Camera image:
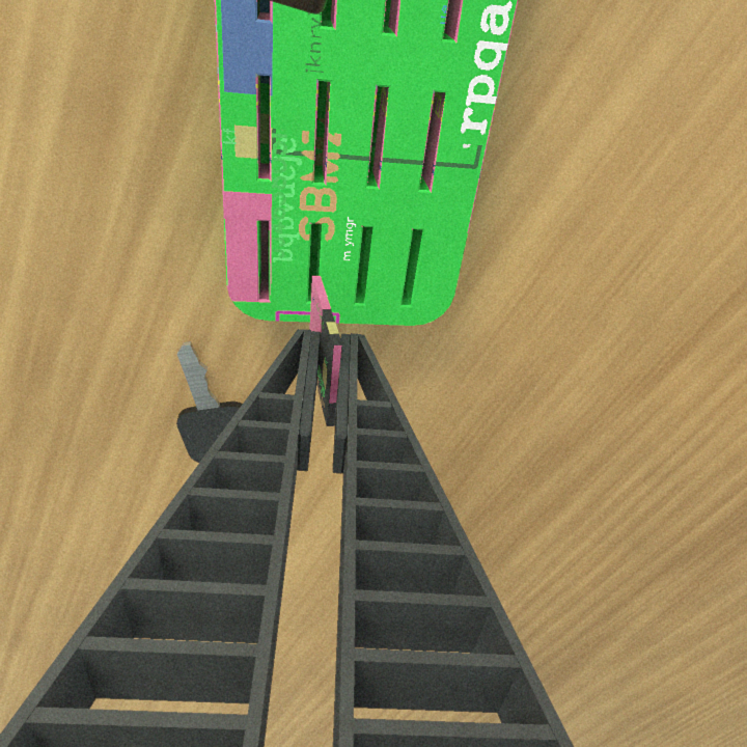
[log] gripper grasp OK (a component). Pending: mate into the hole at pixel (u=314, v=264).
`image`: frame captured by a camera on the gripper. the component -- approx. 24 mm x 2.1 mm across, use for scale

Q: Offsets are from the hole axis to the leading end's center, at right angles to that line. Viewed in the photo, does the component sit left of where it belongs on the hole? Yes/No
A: Yes
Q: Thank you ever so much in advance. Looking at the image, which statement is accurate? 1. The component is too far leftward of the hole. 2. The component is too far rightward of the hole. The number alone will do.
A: 1
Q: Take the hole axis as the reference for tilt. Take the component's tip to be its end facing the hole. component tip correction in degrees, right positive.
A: 6.7
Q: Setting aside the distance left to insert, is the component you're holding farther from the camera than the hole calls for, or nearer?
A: Farther
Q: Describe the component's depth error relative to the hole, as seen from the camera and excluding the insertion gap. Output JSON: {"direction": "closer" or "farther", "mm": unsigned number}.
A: {"direction": "farther", "mm": 6.3}
